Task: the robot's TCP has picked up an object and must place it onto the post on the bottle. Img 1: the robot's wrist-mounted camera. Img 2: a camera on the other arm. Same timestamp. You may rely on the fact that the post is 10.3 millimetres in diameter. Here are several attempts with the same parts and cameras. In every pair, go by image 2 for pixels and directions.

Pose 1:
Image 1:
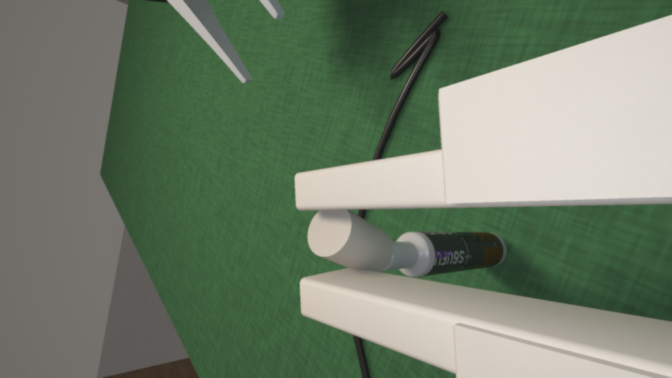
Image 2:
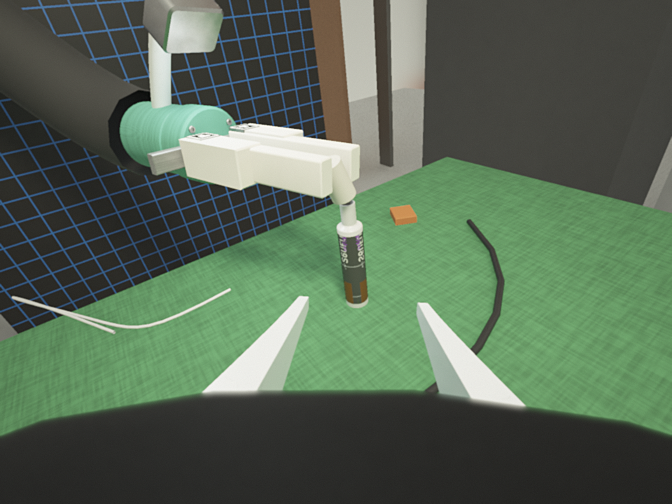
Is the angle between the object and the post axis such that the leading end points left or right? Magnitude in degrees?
17° right
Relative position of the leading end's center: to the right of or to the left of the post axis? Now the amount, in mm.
1.3 mm left
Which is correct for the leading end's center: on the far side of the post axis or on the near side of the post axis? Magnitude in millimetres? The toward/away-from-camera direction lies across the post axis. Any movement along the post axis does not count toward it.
1.3 mm to the near side
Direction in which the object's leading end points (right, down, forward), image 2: [0.40, 0.66, 0.63]
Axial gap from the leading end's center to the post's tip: 5.2 mm

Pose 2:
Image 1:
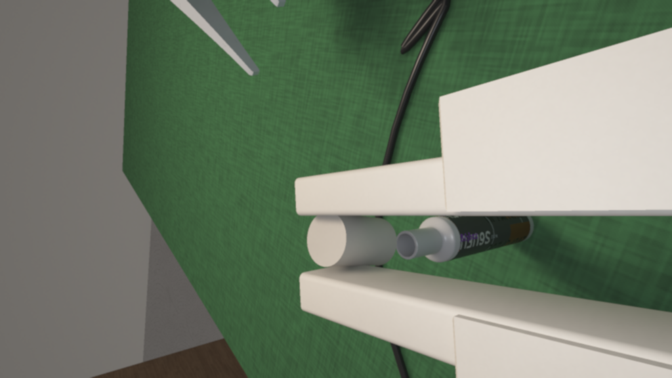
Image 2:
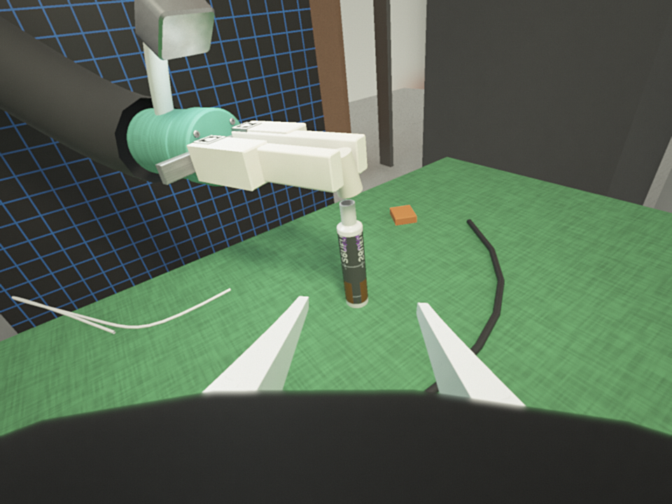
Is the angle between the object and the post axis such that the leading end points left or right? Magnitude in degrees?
12° right
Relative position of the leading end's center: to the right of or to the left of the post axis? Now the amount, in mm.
2.8 mm right
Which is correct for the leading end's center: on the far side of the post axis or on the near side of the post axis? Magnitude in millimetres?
4.4 mm to the near side
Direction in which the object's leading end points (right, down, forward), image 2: [0.31, 0.76, 0.57]
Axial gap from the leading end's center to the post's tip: 9.5 mm

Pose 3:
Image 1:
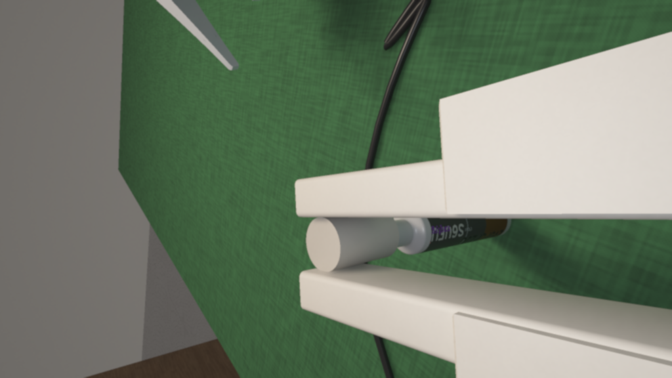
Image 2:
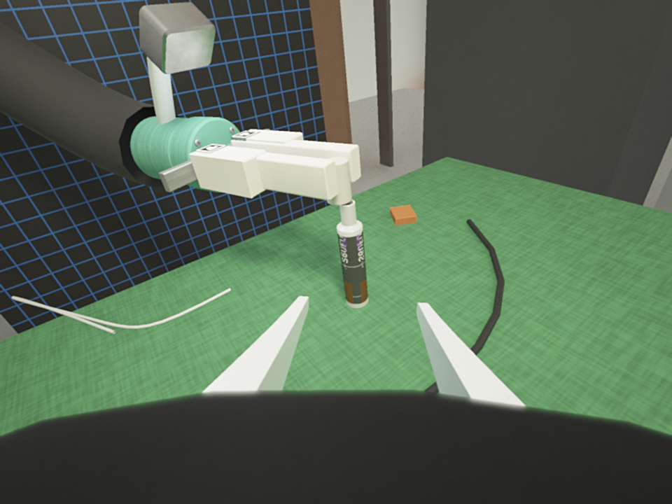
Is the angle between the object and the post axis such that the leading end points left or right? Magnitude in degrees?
0°
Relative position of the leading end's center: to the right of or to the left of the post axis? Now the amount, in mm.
4.8 mm left
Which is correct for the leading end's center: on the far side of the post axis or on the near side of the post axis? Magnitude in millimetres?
1.4 mm to the far side
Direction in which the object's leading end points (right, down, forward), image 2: [0.12, 0.84, 0.52]
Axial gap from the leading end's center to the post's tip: 1.9 mm

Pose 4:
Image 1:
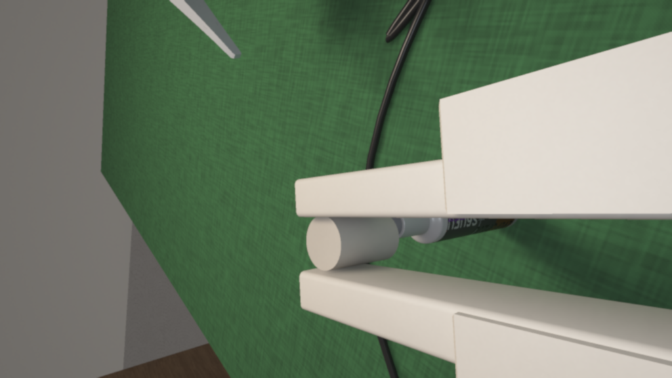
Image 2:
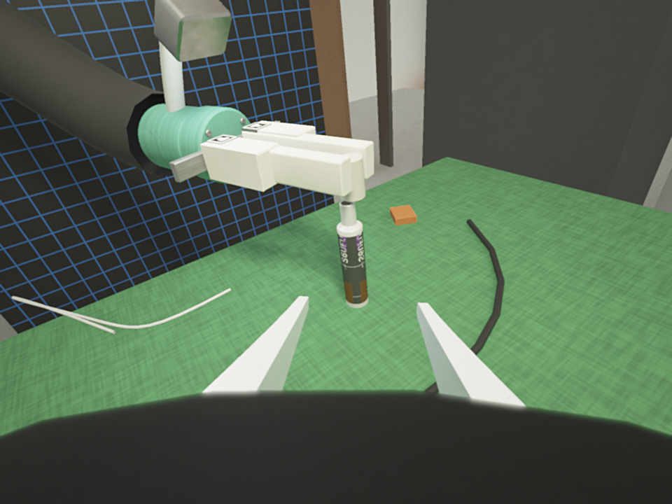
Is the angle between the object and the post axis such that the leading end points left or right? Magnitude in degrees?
1° right
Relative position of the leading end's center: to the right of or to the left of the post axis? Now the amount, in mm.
4.3 mm right
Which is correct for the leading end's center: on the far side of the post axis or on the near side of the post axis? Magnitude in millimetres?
1.6 mm to the far side
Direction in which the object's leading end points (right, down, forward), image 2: [0.12, 0.81, 0.57]
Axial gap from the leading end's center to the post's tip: 3.4 mm

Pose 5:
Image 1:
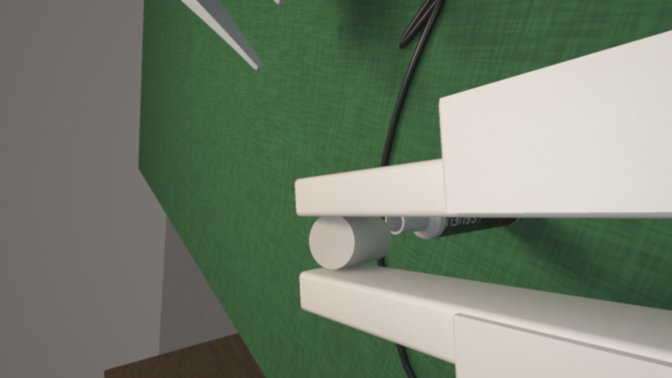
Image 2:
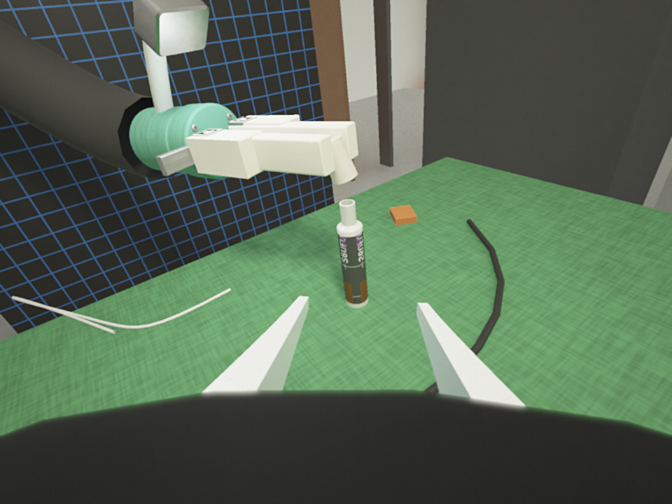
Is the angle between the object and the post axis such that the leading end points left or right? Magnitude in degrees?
19° right
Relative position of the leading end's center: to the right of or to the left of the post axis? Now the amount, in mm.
1.0 mm right
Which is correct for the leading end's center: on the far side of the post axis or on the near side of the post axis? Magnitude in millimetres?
4.9 mm to the far side
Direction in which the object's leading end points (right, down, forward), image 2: [0.43, 0.81, 0.39]
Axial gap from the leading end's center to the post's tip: 14.3 mm

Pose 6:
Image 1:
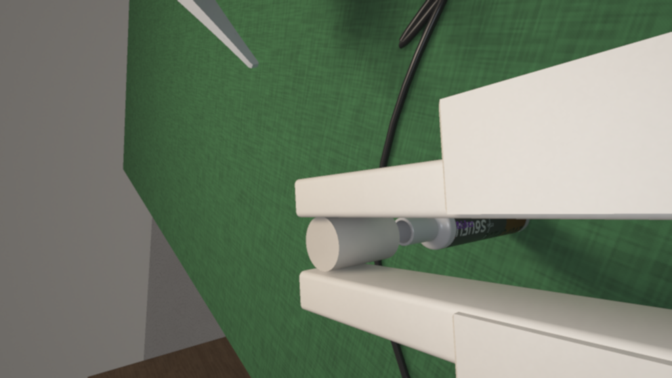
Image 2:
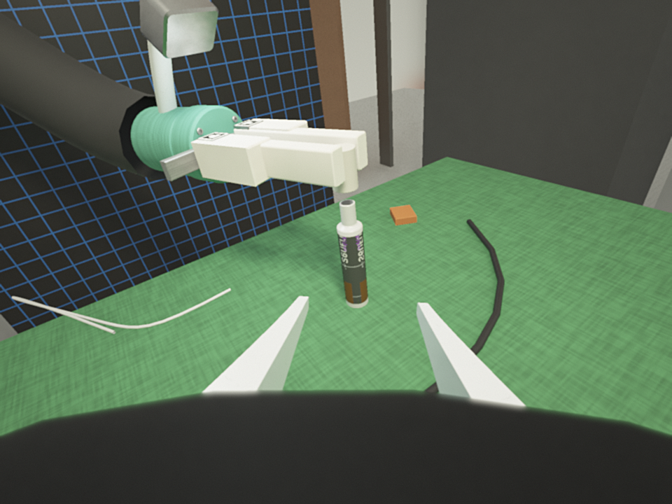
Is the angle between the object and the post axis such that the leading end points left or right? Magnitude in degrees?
0°
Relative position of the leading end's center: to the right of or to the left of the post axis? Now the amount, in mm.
0.0 mm
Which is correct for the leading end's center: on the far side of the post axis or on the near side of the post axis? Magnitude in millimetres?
0.0 mm
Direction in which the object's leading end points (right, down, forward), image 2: [0.11, 0.83, 0.55]
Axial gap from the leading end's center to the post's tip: 10.6 mm
